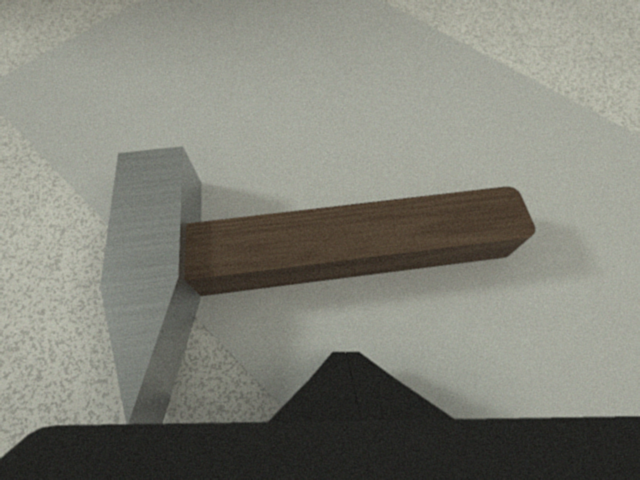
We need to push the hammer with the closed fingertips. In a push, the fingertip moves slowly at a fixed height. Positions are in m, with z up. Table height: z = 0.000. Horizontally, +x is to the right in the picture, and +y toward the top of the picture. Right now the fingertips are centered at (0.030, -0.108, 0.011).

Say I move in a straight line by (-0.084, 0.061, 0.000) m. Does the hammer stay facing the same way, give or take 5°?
No

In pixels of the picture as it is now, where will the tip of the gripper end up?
(160, 224)

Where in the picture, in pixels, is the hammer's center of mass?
(174, 252)

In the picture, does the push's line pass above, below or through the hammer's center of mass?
Above it
